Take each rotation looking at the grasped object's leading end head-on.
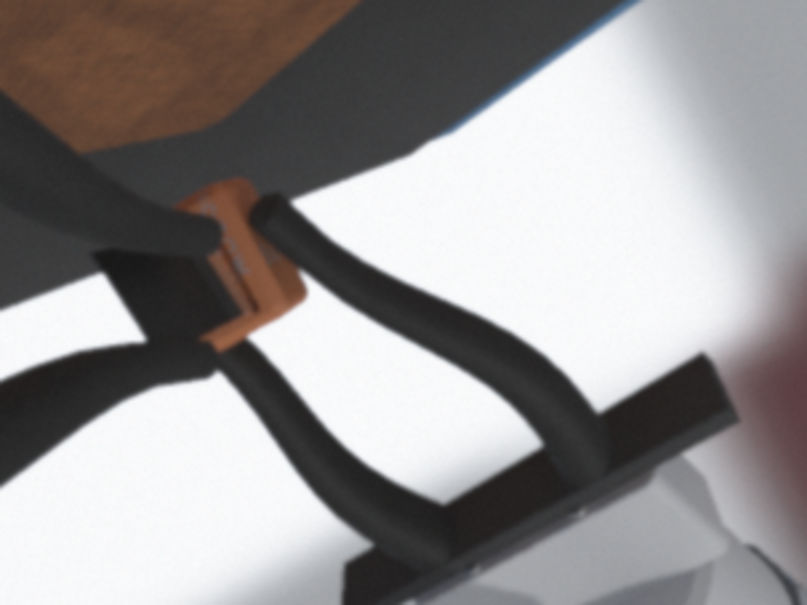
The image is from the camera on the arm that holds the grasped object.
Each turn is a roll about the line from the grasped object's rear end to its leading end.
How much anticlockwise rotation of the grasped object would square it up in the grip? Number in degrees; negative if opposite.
32

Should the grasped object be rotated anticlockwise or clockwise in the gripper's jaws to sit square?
anticlockwise
